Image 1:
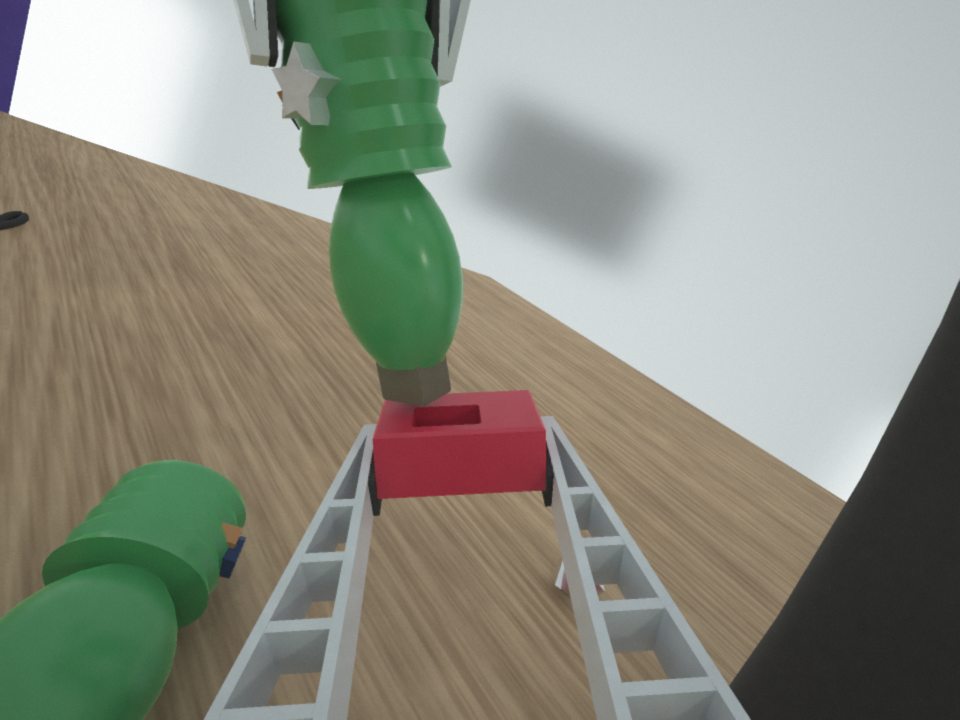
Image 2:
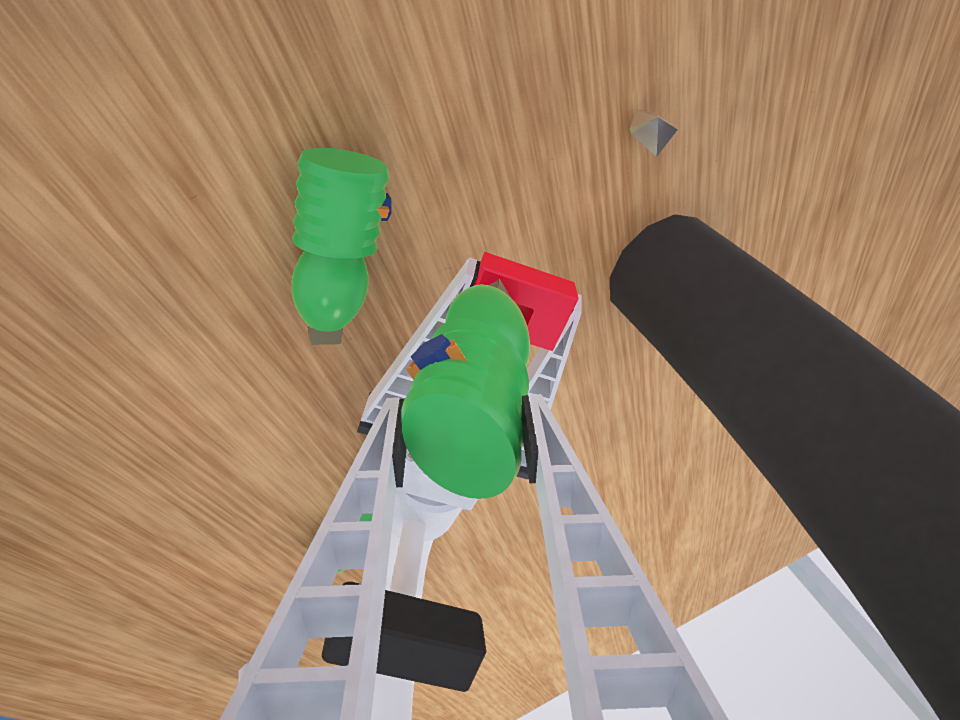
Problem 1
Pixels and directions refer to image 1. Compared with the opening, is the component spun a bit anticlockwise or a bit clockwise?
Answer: clockwise
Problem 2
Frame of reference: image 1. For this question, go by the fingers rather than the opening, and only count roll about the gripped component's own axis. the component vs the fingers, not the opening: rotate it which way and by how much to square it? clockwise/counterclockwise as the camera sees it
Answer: clockwise, 31°
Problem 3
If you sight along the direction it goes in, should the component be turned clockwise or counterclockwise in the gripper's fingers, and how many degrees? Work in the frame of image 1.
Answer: Clockwise, 31 degrees
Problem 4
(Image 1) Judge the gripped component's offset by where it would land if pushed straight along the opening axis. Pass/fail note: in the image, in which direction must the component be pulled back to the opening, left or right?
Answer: Right
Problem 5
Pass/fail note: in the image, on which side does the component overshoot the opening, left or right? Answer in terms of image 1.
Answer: Left
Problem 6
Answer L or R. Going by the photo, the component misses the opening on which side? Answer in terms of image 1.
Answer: L
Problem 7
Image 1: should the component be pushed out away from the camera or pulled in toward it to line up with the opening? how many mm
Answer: pulled in toward the camera, 6.7 mm
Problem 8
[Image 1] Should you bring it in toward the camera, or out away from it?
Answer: In toward the camera
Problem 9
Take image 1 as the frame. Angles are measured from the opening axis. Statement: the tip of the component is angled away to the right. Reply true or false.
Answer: true
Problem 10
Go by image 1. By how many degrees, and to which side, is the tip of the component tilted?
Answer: 6° to the right
